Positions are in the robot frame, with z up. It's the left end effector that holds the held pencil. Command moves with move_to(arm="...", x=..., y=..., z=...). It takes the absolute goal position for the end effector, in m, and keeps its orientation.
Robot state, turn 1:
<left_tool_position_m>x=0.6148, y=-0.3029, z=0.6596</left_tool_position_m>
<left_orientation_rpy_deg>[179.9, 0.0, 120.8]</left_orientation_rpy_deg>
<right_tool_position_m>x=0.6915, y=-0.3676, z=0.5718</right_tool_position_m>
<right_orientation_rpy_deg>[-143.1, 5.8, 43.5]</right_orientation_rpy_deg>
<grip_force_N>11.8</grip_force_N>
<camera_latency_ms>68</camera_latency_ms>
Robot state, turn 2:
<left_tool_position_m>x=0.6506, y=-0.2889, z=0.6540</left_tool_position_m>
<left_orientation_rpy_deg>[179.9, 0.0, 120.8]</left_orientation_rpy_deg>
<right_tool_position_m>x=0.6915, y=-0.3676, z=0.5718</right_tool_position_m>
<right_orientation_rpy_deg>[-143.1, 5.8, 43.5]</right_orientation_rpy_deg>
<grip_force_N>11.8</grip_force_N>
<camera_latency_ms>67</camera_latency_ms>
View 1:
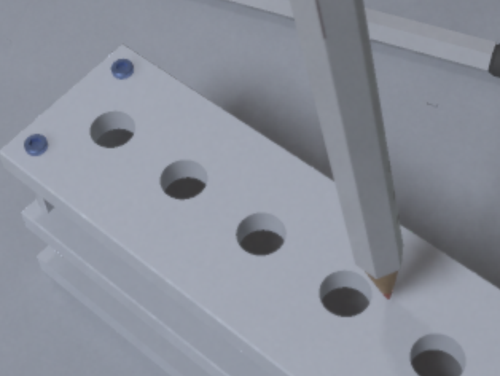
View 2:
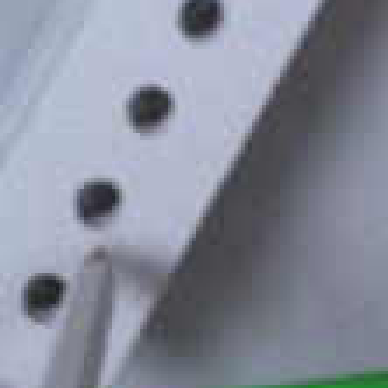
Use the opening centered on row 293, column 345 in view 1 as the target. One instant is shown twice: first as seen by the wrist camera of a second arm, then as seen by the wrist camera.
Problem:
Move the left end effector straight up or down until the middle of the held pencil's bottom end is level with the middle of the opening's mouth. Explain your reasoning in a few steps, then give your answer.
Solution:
Now at x=0.6506, y=-0.2889, z=0.6540
Move by x=0.0000, y=0.0000, z=-0.0002
x: 0.6506 + 0.0000 = 0.6506
y: -0.2889 + 0.0000 = -0.2889
z: 0.6540 - 0.0002 = 0.6538
Final answer: move_to(arm="left", x=0.6506, y=-0.2889, z=0.6538)
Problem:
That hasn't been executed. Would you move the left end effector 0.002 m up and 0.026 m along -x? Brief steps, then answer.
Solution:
Now at x=0.6506, y=-0.2889, z=0.6540
Move by x=-0.0260, y=0.0000, z=0.0020
x: 0.6506 - 0.0260 = 0.6246
y: -0.2889 + 0.0000 = -0.2889
z: 0.6540 + 0.0020 = 0.6560
Final answer: move_to(arm="left", x=0.6246, y=-0.2889, z=0.6560)
